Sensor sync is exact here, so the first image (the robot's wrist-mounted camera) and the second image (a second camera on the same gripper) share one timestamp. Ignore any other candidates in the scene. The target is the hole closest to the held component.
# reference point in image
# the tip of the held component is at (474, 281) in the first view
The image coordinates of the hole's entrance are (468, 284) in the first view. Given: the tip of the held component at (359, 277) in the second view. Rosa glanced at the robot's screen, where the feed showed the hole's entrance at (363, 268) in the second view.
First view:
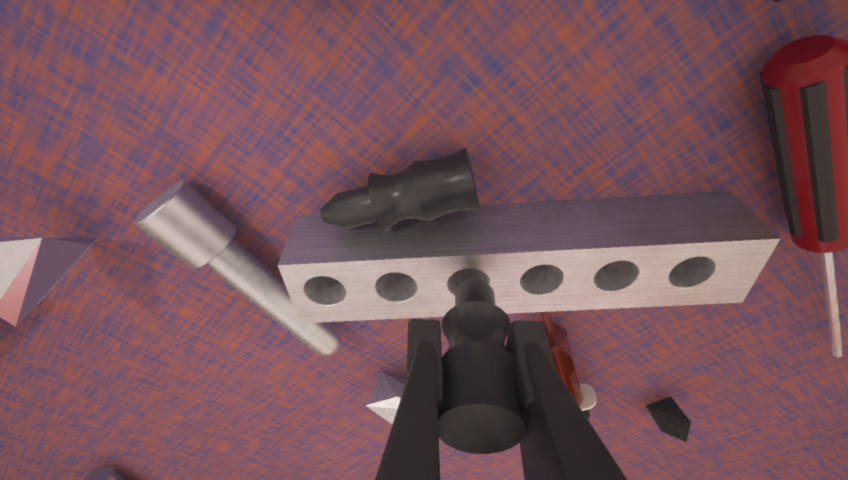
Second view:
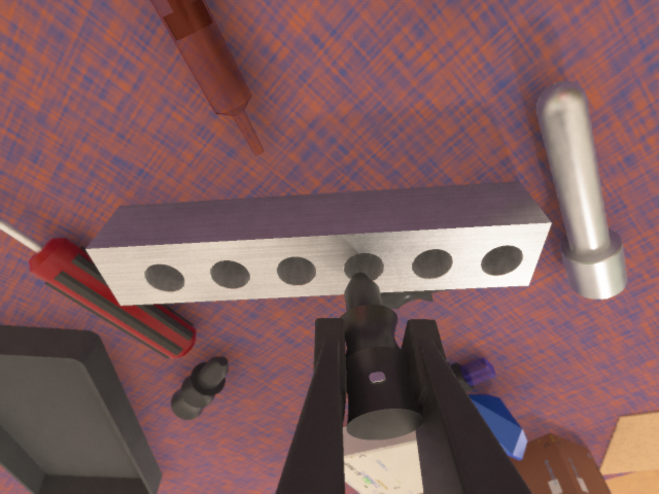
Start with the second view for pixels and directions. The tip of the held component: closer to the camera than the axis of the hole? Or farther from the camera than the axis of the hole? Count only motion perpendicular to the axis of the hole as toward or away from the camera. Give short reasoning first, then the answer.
The second view: leading end at (359, 277), hole at (363, 268)
The first view: leading end at (474, 281), hole at (468, 284)
Let g be the gap along the axis, d the offset away from the second view's camera, and s the offset to the right in the second view
s ≈ -1.9 mm
In the second view it looks 3.2 mm out along the axis: 0.68 g + 0.73 d + 0.01 s = 3.2
In the first view it looks -0.7 mm out along the axis: 0.71 g - 0.7 d - 0.02 s = -0.7
Solving: g = 1.7 mm, d = 2.8 mm
Answer: Farther
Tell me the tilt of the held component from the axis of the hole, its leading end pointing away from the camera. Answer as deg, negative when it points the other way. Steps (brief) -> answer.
If it were straight, the held component would be seen about 44° from end-on
It's seen about 49° from end-on
Its back end leans 49 - 44 = 5° farther from the camera, so its leading end points closer to the camera
Answer: -5
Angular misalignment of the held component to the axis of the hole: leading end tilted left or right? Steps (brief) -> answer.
Leading end at (359, 277)
50 mm back along its center line: (383, 418)
If it were straight, that would be at (371, 412)
The difference has a component of 11.8 px right
At about 3.83 px/mm, that's 11.8 / 3.83 = 3.1 mm
Its back end leans asin(3.1 / 50) = 4° that way, so its leading end points left
Answer: Left
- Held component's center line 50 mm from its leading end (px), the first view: (479, 422)
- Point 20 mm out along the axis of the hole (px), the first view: (473, 332)
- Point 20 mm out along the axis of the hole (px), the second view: (368, 310)
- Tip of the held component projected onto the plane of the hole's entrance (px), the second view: (359, 274)
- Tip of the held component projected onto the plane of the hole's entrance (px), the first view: (473, 277)
